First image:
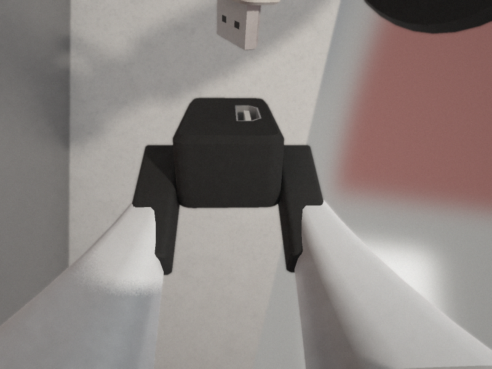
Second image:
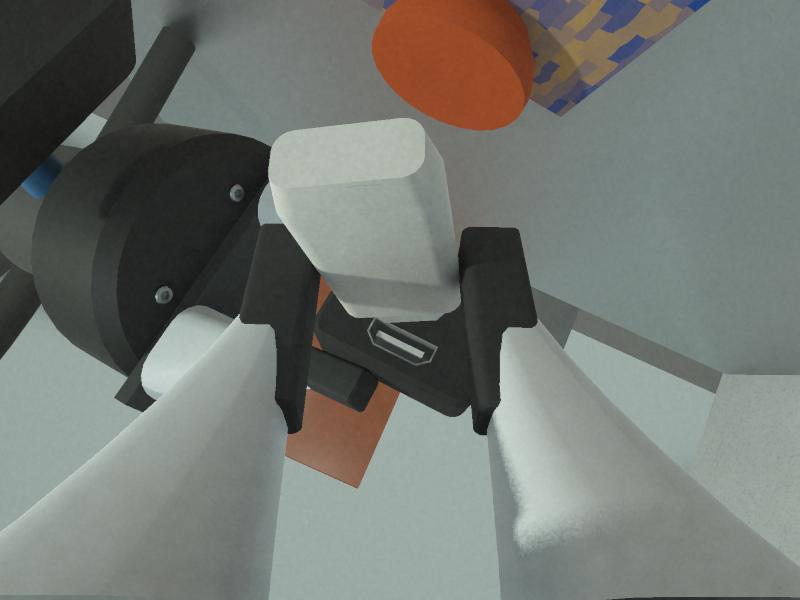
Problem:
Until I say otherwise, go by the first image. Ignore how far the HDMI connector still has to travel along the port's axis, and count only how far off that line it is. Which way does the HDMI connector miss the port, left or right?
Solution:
left

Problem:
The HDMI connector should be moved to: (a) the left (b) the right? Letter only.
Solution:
b

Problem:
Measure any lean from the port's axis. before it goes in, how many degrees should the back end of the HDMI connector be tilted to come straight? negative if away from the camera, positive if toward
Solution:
-11°

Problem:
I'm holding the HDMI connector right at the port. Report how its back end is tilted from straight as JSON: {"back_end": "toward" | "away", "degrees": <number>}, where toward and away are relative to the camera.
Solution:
{"back_end": "toward", "degrees": 11}

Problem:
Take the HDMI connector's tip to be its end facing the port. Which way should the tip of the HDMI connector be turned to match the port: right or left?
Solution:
Right
